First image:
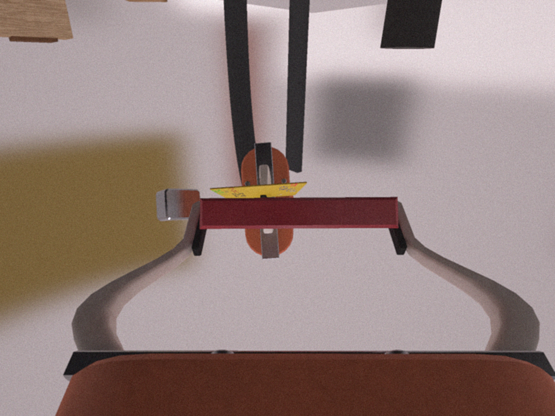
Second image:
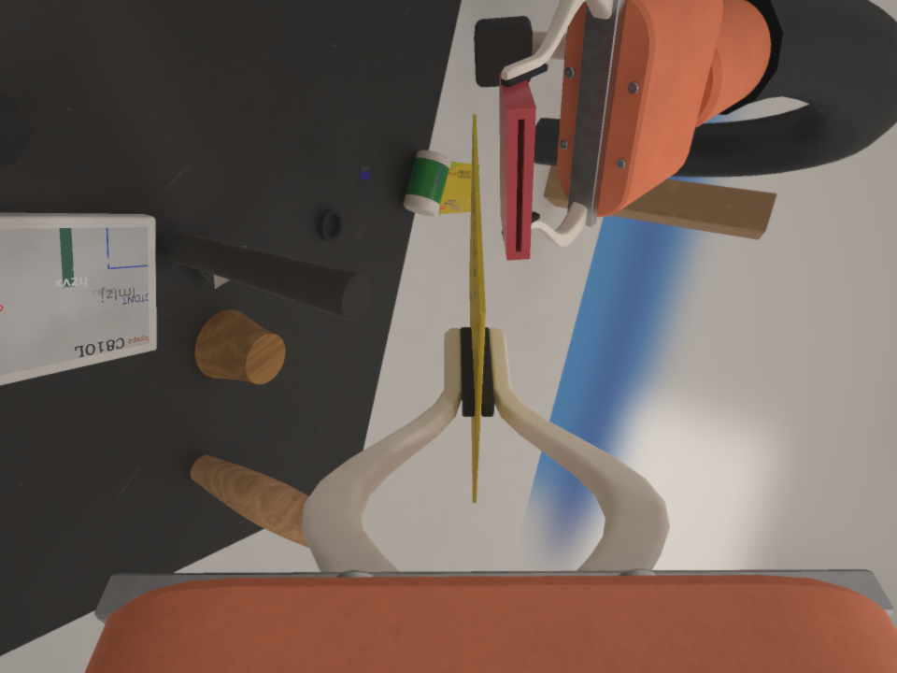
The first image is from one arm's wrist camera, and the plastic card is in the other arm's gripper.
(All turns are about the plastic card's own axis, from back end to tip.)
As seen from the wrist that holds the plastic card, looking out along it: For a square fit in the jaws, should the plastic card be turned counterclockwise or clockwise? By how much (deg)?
0.0°
